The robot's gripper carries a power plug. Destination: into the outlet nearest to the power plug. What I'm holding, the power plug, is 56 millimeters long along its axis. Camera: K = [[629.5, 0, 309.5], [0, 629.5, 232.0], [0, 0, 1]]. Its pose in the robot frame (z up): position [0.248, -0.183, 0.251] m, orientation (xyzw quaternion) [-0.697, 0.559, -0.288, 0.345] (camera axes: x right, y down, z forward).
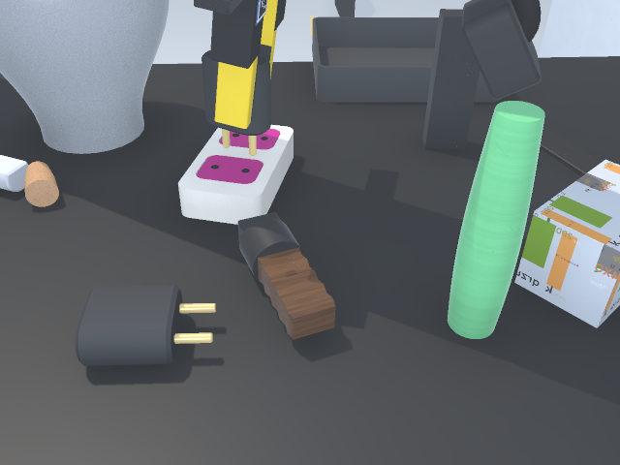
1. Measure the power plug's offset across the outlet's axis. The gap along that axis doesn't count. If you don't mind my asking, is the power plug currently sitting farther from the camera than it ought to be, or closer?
farther
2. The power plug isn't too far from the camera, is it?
Yes, it is.
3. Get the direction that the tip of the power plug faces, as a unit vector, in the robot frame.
[-0.04, 0.00, -1.00]
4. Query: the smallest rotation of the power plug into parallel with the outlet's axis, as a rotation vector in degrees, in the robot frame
[0, -2, 0]
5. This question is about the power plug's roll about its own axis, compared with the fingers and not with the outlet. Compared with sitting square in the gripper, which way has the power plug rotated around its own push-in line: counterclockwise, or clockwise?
It has rotated clockwise, by 18 degrees.
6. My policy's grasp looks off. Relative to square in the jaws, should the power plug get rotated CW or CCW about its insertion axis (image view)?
CCW
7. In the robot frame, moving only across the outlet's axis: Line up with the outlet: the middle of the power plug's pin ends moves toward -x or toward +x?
-x
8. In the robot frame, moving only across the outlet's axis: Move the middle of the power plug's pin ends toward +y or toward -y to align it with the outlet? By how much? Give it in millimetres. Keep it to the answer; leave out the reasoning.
+y, 4.4 mm
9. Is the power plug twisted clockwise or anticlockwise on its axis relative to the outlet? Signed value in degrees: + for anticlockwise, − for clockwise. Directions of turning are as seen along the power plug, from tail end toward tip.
-18
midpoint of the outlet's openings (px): (230, 168)
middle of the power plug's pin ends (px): (239, 150)
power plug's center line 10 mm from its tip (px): (238, 135)
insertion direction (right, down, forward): [-0.01, 0.80, 0.60]
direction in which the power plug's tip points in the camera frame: [-0.02, 0.82, 0.57]
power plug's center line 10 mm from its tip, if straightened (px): (238, 135)
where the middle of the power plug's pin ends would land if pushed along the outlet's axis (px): (240, 164)
